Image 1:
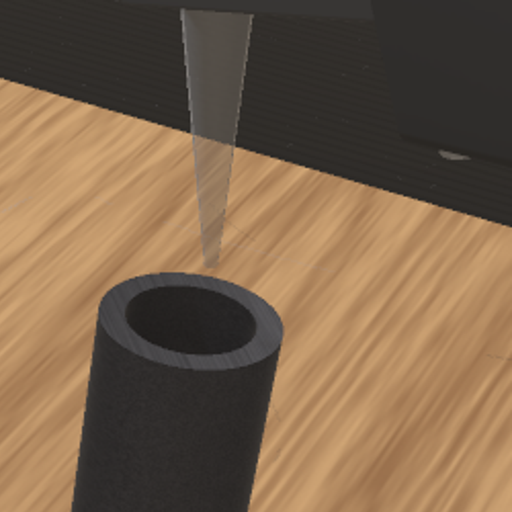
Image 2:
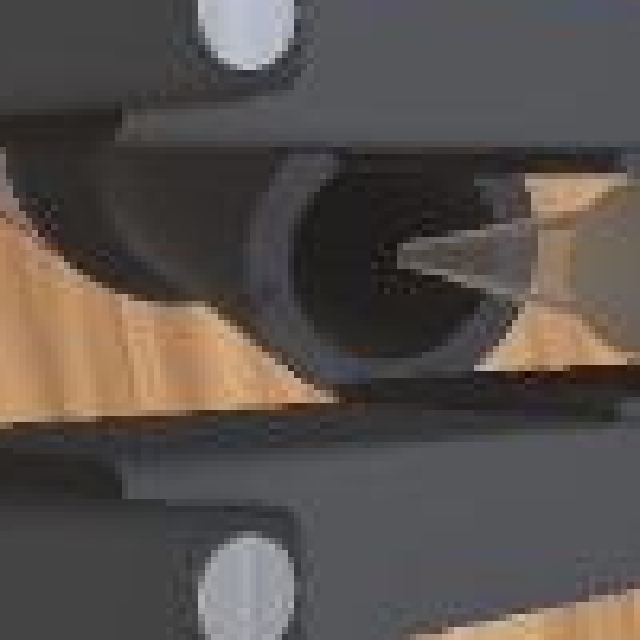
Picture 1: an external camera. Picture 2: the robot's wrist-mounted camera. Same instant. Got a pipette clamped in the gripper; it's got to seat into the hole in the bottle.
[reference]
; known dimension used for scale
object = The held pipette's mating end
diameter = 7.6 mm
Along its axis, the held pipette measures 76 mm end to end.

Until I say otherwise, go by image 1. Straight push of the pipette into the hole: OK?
No. Tilt the pipette's tail end 6° right and 10° away from the camera, pivoting on its tip. Move the pipette 3.6 mm away from the camera. Then slide it straight in.
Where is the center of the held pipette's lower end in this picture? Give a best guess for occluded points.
(210, 264)
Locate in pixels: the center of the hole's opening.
(190, 319)
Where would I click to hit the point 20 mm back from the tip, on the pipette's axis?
(214, 115)
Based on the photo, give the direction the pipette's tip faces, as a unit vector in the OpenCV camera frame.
[0.10, 0.70, 0.70]
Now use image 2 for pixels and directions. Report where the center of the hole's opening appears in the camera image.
(395, 255)
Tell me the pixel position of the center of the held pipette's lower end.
(407, 254)
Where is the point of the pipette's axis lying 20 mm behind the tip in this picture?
(529, 260)
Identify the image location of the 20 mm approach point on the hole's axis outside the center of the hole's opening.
(508, 326)
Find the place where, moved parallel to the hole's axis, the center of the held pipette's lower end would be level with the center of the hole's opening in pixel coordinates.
(356, 223)
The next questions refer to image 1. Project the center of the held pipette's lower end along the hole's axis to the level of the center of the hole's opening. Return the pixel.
(198, 336)
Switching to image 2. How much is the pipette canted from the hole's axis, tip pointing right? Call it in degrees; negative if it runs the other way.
-1
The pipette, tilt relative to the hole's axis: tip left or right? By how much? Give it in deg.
1° left
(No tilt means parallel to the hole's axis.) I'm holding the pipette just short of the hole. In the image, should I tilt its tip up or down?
Up
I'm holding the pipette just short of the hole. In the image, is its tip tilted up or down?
Down
